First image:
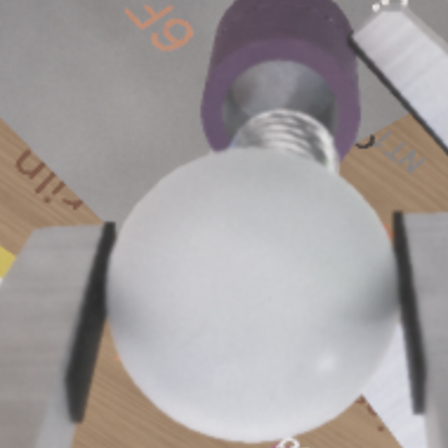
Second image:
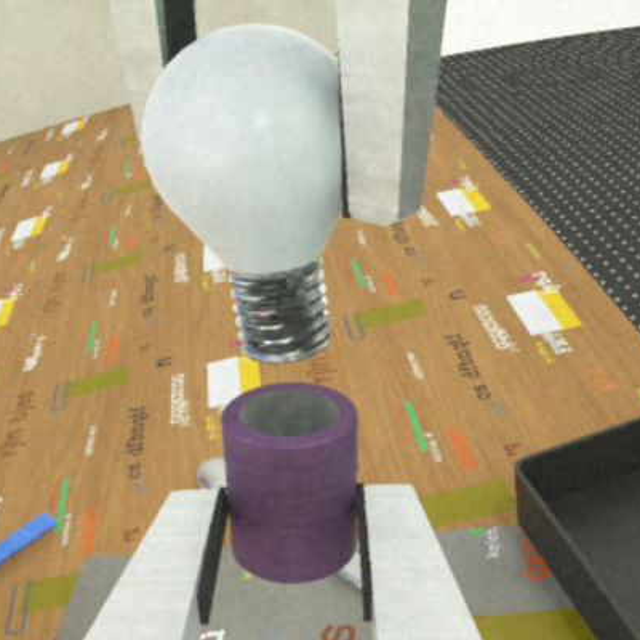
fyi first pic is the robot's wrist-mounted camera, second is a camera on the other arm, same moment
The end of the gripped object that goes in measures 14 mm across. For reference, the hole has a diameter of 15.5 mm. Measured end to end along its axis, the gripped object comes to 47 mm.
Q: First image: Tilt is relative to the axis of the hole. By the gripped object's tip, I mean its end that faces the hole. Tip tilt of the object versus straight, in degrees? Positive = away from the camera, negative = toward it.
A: -3°

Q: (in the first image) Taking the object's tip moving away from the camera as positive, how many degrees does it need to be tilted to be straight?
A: 3°

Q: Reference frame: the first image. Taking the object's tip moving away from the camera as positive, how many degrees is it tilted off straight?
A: -3°

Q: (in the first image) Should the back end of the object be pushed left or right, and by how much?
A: Right, 5°

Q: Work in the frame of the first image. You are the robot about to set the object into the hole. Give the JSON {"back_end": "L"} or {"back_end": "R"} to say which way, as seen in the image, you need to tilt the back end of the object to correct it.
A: {"back_end": "R"}

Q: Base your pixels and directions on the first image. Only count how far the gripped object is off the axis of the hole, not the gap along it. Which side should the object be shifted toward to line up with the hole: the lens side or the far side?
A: the lens side

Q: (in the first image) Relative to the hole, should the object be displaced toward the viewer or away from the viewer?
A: Toward the viewer

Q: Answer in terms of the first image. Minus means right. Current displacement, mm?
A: -0.8 mm

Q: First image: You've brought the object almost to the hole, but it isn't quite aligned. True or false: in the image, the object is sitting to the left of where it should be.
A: False

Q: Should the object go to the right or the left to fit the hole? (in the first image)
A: It should go to the left.
